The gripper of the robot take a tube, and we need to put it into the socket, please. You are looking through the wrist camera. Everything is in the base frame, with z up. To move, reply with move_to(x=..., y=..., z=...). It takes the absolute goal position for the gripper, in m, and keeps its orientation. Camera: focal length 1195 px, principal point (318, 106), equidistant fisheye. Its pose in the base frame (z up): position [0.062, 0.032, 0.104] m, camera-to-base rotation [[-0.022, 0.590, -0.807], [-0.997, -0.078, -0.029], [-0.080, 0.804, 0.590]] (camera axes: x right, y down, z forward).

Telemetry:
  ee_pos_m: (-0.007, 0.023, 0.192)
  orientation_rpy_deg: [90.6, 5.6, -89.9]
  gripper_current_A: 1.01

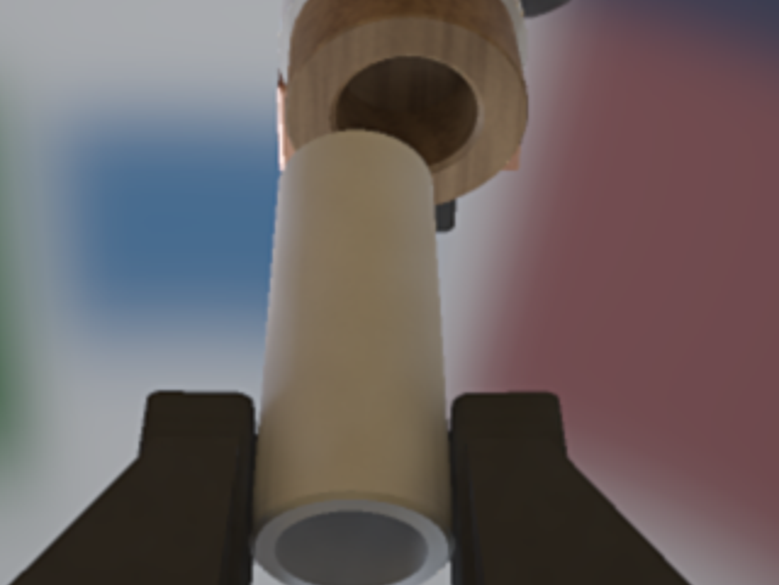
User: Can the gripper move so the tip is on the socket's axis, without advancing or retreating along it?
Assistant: move_to(x=-0.007, y=0.016, z=0.193)
